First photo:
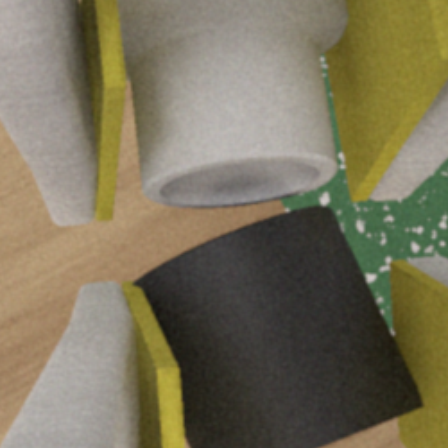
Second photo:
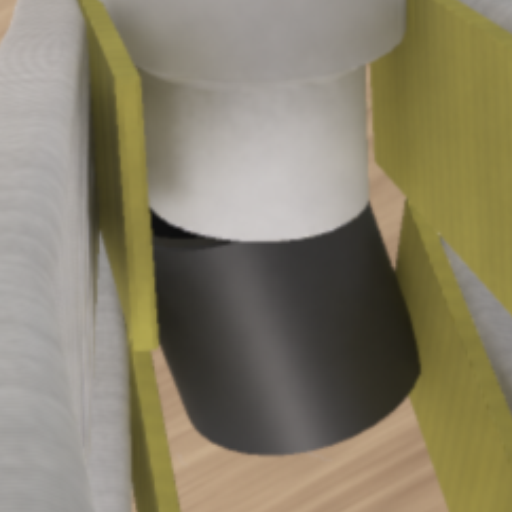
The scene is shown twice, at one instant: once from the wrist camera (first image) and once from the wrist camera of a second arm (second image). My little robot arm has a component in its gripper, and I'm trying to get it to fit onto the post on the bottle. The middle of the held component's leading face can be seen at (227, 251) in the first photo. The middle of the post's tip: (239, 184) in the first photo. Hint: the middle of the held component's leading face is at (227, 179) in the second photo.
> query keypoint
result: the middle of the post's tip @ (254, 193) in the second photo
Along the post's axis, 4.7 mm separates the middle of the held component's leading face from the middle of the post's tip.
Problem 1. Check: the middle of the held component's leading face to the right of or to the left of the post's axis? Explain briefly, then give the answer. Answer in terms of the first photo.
Leading end at (227, 251), post at (239, 184)
Gap along the axis ≈ 4.7 mm
Pushed straight on, it lands at (222, 215)
Its miss has a component of 20.5 px to the left
Scale that way ≈ 8.41 px/mm
Offset = 20.5 / 8.41 = 2.4 mm
Final answer: Left
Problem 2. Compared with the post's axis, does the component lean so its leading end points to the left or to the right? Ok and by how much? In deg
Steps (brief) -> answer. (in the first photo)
Leading end at (227, 251)
20 mm back along its center line: (294, 402)
If it were straight, that would be at (248, 412)
The difference has a component of 47.7 px to the right
At about 8.46 px/mm, that's 47.7 / 8.46 = 5.6 mm
Its rear end leans asin(5.6 / 20) = 16° that way, so its leading end points to the left
Final answer: Left, 16°
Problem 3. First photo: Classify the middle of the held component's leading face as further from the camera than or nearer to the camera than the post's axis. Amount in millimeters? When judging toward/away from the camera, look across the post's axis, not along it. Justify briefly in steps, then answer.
The first photo: leading end at (227, 251), post at (239, 184)
The second photo: leading end at (227, 179), post at (254, 193)
Let g be the gap along the axis, d the offset away from the first photo's camera, and s the offset to the right in the first photo
s ≈ -2.4 mm
In the first photo it looks 8.2 mm out along the axis: 0.97 g + 0.25 d = 8.2
In the second photo it looks -1.6 mm out along the axis: 0.91 g - 0.41 d - 0.01 s = -1.6
Solving: g = 4.7 mm, d = 14.5 mm
Final answer: Further, 14.5 mm
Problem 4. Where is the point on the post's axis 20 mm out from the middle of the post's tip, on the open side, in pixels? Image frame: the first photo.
(262, 357)
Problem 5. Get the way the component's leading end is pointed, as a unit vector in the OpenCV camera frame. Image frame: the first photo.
[-0.35, -0.89, 0.30]
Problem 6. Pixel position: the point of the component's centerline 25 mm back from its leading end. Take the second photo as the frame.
(298, 369)
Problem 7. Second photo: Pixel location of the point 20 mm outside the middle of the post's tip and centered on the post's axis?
(262, 372)
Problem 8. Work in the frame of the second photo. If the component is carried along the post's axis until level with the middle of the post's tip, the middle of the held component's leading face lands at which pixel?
(225, 139)
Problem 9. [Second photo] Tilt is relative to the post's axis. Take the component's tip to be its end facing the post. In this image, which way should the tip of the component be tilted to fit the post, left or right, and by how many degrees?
Right, 16 degrees
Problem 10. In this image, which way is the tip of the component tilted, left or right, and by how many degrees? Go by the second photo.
Left, 16 degrees
